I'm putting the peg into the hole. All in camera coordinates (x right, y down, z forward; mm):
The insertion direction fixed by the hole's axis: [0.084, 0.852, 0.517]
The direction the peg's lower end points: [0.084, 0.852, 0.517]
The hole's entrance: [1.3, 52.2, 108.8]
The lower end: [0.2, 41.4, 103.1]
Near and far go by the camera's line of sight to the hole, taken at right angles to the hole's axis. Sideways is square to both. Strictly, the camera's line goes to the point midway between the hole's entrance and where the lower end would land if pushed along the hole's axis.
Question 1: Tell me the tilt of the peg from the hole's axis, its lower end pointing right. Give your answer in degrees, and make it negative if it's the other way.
0
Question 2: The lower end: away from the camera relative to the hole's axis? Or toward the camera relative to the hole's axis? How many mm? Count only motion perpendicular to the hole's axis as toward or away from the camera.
away, 1 mm
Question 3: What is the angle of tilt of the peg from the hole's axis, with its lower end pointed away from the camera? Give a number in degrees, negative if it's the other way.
0
